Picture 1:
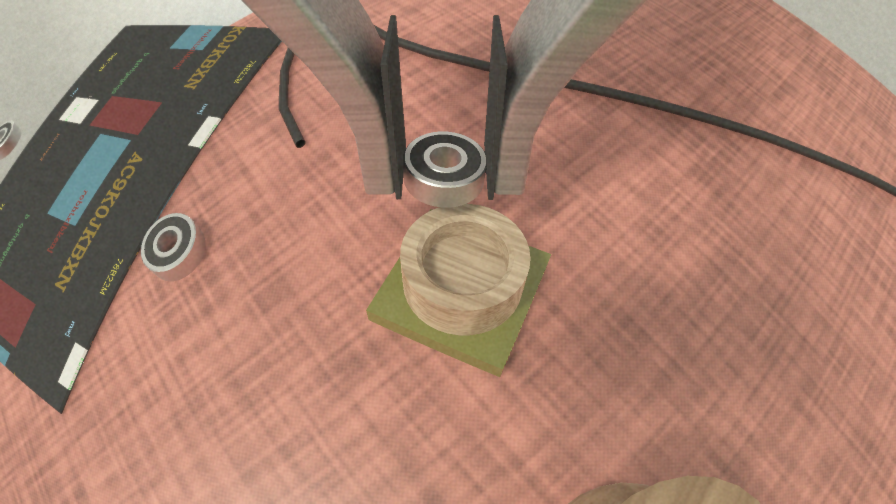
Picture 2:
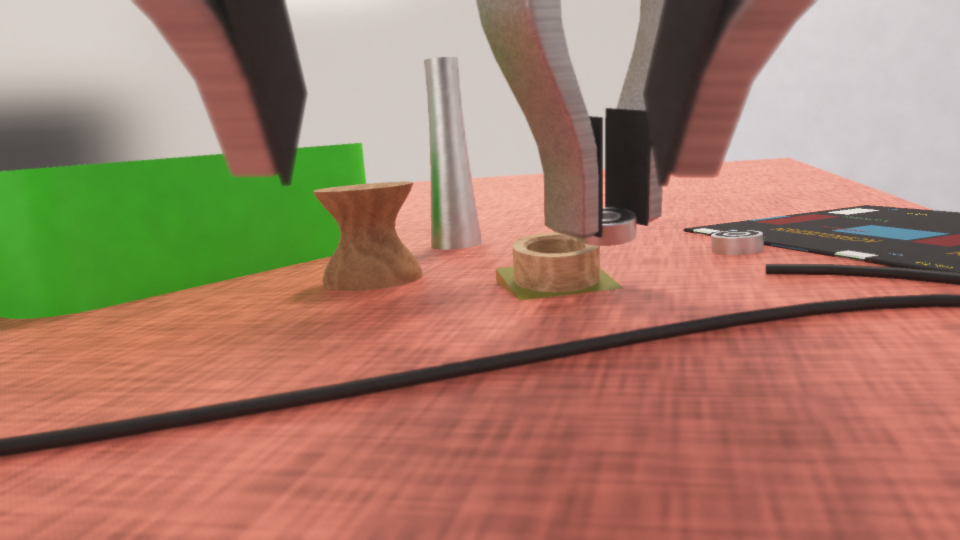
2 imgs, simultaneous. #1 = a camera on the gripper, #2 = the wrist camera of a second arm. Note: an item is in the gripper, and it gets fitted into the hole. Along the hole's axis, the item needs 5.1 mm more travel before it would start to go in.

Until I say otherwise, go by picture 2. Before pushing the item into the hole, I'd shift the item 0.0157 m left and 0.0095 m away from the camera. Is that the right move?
No. Tilt the item's tail end 3 degrees away from the camera, pivoting on its leading end. Then make that move, and guide it straight in.
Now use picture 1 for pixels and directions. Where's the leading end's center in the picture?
(443, 177)
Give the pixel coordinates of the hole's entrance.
(465, 252)
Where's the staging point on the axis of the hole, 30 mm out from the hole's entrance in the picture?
(474, 151)
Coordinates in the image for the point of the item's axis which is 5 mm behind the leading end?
(445, 161)
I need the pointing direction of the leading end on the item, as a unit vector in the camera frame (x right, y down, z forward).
[-0.07, 0.60, 0.80]
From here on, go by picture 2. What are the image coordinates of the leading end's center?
(605, 235)
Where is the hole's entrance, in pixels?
(555, 243)
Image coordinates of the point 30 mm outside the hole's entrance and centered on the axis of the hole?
(554, 152)
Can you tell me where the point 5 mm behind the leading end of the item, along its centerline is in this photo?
(605, 220)
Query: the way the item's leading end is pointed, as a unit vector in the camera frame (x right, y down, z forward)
[0.07, 0.93, 0.36]
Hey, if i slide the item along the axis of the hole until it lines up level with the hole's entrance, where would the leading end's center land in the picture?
(605, 251)
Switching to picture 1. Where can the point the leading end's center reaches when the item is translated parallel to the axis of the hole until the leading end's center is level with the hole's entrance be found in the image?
(443, 192)
